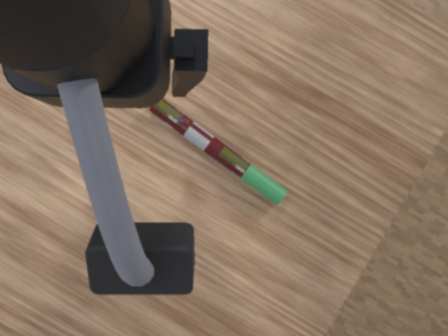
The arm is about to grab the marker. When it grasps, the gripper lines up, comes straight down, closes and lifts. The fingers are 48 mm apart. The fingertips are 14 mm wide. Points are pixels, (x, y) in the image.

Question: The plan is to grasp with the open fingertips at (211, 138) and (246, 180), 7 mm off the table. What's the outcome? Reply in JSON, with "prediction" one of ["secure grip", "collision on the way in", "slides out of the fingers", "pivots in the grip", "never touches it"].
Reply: {"prediction": "collision on the way in"}
